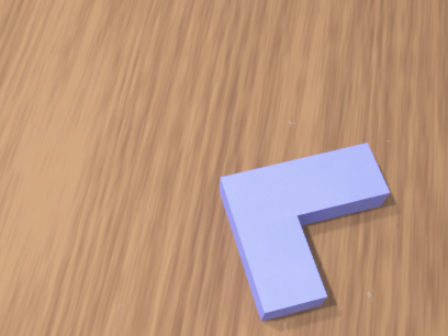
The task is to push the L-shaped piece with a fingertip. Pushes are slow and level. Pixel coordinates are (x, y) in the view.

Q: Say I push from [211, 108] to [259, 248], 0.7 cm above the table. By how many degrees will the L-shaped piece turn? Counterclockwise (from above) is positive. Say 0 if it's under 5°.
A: 44
